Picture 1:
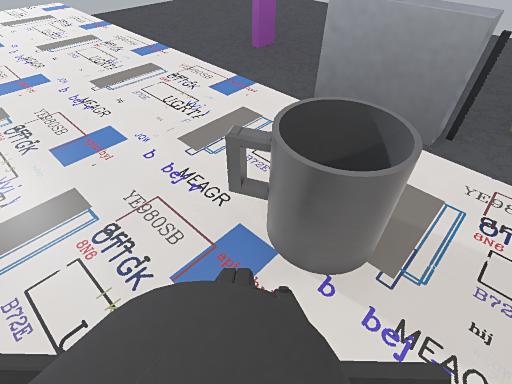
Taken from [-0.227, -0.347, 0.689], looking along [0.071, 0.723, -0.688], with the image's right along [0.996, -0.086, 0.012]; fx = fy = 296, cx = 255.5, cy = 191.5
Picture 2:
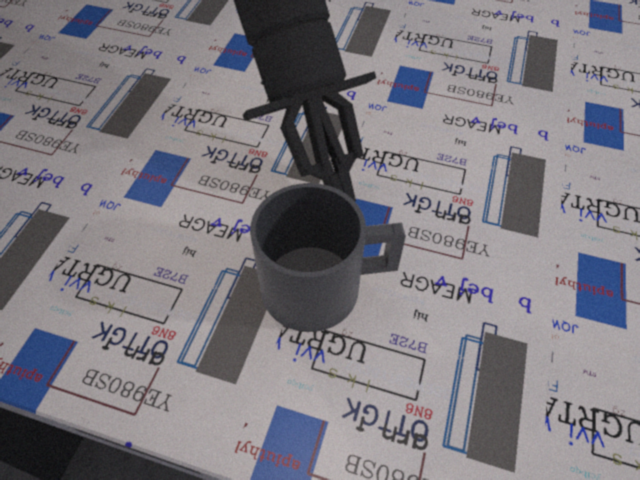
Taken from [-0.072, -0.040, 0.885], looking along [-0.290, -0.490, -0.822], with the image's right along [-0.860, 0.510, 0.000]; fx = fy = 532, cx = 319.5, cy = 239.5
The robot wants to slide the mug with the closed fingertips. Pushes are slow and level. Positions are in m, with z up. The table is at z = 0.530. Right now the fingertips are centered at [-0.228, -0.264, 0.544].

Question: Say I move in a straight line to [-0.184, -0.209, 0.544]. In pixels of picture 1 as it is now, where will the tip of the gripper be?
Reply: [298, 205]

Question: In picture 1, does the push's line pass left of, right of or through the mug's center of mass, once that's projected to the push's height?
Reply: Left of it

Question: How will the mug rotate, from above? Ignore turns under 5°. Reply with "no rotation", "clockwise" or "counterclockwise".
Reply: clockwise

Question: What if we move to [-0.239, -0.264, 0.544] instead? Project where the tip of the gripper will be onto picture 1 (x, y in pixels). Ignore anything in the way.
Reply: [217, 283]
